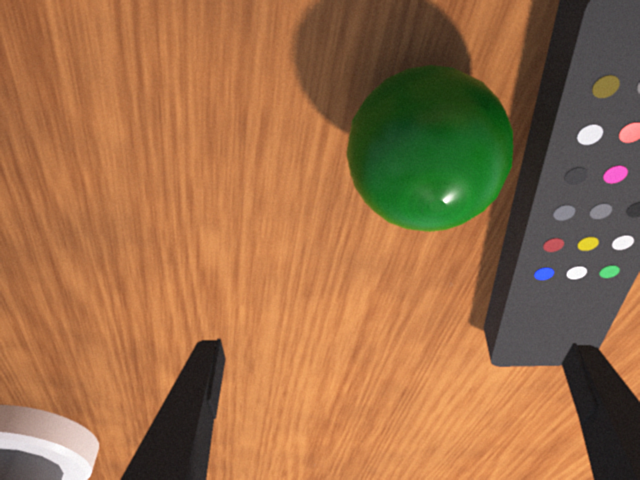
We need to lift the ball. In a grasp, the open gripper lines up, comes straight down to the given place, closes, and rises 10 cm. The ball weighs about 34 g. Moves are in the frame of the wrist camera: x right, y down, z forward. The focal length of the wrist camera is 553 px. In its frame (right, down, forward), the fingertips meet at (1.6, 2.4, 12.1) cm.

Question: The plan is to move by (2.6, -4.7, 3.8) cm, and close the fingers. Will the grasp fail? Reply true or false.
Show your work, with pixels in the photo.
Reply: Open fingertips: (336, 161) and (598, 162)
Their height above the table: 2.9 cm
Way in: clear.
The fingers overlap it by 1.8 cm from their tips.
Width at the pads: 4.6 cm
Once gripped, the pads press on it about 10° from head-on.
Weight: about 34 g
Center of mass: (427, 150), 0.1 cm horizontally from the middle of where it's gripped
The pads can hold that.
Answer: false

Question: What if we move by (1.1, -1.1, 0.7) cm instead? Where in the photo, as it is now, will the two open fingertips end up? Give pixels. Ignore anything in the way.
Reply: (276, 296) and (600, 300)

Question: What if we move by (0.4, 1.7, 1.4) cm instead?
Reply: (248, 406) and (556, 411)
